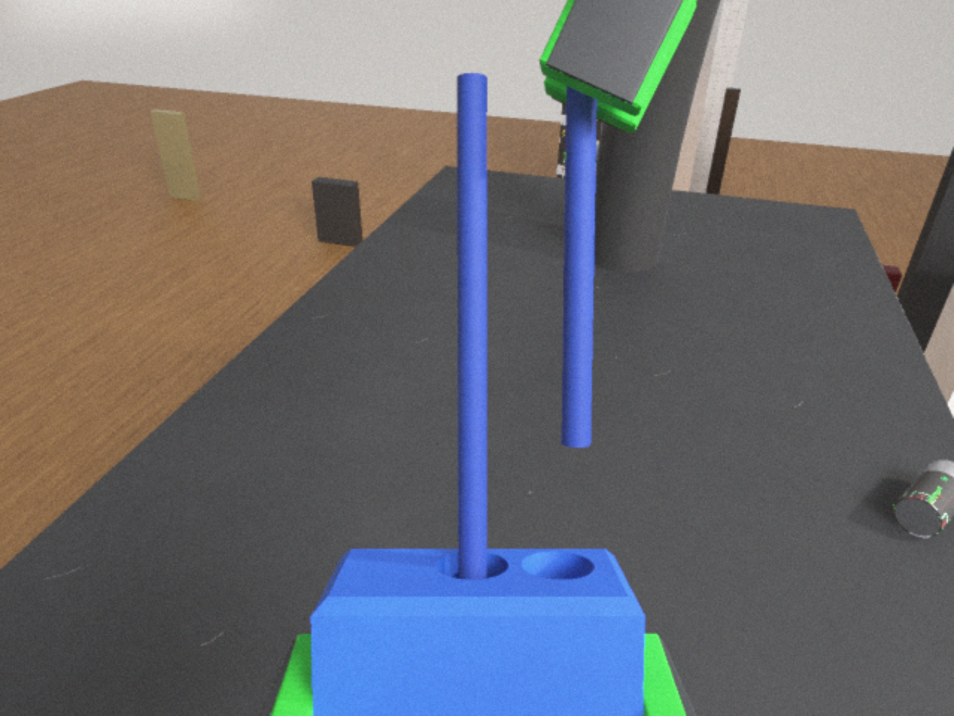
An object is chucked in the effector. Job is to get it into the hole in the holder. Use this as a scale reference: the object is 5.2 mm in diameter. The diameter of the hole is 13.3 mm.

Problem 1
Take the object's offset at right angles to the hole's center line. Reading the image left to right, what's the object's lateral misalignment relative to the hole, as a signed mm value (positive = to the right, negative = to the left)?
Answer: +3 mm
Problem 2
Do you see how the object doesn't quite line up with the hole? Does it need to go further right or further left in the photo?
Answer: It needs to go further left.
